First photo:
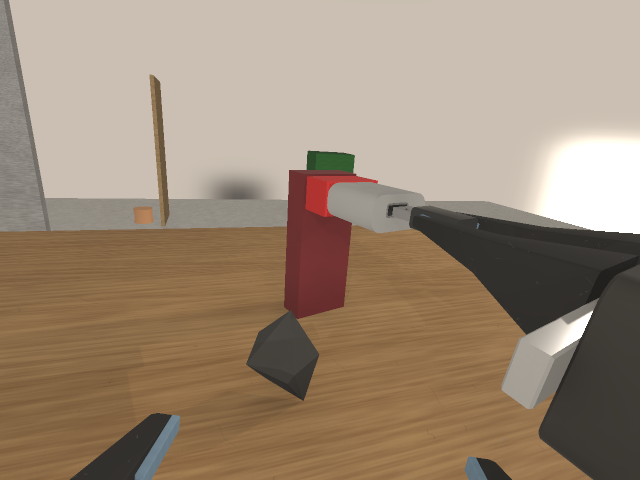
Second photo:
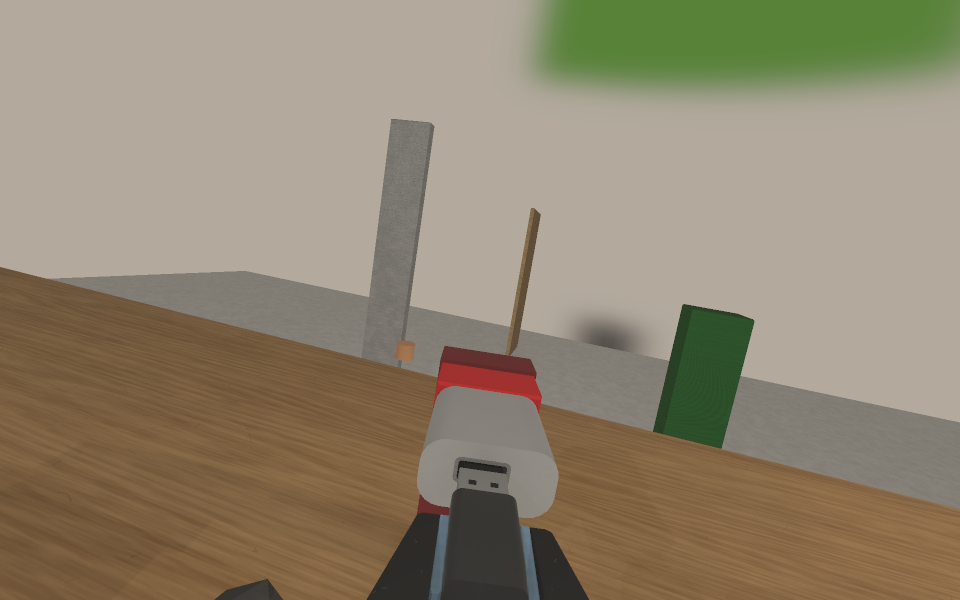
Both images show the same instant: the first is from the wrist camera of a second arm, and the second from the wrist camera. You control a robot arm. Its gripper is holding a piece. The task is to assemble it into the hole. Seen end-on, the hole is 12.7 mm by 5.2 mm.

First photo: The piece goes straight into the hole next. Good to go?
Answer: Yes. It's lined up and straight, so slide it straight in.

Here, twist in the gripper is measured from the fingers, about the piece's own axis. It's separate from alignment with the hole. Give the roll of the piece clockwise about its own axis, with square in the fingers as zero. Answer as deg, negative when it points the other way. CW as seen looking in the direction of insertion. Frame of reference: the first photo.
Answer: 0.0

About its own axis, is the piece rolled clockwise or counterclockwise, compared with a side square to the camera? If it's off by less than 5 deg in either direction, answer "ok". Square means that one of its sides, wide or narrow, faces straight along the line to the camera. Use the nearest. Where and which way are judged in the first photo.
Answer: Counterclockwise

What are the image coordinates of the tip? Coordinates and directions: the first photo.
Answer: [401, 210]

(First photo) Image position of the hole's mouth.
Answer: [397, 209]

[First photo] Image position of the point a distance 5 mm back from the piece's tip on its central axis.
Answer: [408, 213]

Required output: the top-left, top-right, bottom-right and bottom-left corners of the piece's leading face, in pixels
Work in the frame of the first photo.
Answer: [392, 207], [410, 205], [409, 214], [391, 216]

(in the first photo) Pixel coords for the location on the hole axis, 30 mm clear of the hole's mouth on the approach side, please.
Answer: [448, 225]

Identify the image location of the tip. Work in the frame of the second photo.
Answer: [481, 478]

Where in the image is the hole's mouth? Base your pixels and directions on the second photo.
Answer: [481, 472]

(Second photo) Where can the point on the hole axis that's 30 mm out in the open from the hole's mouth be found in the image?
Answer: [482, 566]

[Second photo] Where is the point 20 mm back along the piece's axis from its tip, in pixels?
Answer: [482, 536]

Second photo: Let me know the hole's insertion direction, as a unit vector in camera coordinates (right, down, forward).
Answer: [-0.01, -0.14, 0.99]

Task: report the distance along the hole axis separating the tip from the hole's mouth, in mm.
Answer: 2.6

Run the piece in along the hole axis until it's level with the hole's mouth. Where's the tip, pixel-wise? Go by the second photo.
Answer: [481, 472]

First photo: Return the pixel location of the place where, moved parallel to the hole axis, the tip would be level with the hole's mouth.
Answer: [397, 209]
